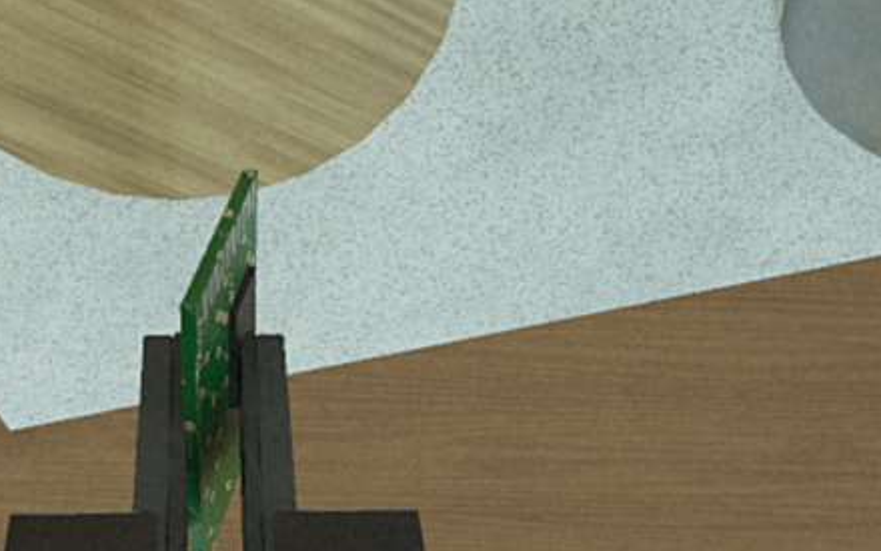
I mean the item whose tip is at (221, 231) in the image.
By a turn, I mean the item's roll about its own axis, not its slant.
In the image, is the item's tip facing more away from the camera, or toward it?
toward
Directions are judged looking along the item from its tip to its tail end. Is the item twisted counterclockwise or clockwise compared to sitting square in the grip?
clockwise
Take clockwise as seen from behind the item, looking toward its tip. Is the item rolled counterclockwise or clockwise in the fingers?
counterclockwise
